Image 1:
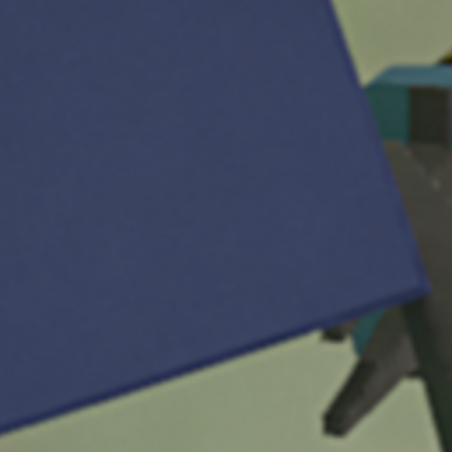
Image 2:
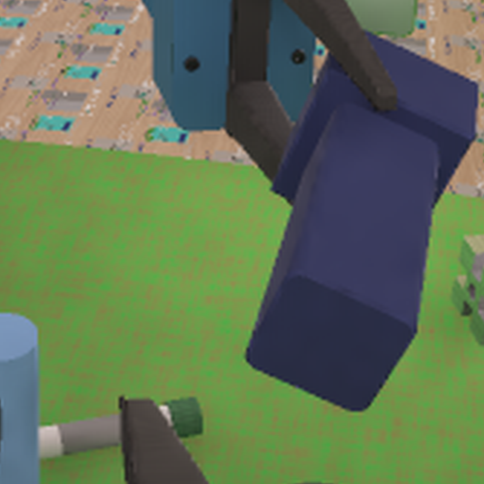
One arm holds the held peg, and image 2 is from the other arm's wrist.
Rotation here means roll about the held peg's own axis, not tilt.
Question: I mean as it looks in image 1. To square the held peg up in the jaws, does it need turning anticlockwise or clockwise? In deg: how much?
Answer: 17° clockwise

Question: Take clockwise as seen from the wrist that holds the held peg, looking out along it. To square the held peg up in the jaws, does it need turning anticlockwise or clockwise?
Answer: Clockwise

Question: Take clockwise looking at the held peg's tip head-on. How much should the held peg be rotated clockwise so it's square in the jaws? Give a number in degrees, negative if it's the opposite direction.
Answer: -17

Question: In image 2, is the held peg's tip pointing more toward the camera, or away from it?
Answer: Toward
